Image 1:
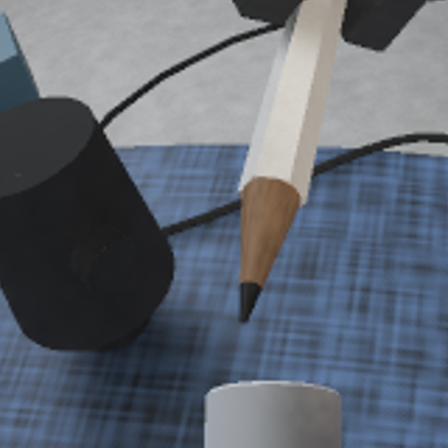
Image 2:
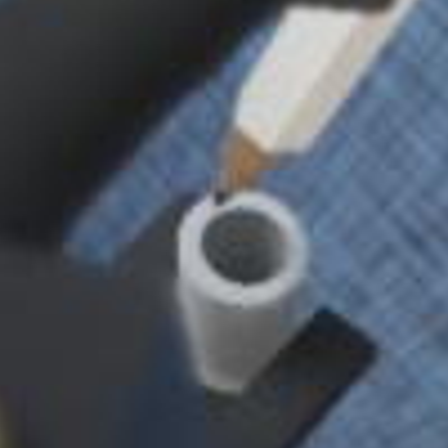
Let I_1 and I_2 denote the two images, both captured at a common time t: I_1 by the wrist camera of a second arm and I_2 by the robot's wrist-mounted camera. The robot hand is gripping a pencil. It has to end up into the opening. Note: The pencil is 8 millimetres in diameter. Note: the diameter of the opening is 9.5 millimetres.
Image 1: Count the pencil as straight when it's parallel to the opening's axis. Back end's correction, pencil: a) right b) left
b
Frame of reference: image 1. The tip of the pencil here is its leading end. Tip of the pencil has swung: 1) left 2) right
1
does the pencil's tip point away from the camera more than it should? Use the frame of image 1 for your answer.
no
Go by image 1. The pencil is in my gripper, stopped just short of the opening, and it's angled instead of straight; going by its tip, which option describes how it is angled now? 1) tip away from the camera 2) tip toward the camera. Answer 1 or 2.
2
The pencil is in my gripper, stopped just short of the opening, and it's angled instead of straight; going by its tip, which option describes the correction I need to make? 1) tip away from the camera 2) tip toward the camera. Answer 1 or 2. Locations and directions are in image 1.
1
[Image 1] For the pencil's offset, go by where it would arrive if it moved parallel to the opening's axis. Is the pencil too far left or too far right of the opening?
left
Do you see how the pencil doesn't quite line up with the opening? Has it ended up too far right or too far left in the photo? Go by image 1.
It's ended up too far left.
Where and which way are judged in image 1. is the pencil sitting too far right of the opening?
no
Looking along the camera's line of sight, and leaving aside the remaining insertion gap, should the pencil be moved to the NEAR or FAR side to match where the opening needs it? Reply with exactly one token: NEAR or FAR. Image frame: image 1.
FAR
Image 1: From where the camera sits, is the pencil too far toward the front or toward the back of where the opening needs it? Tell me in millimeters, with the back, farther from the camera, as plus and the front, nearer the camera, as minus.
-1.3 mm
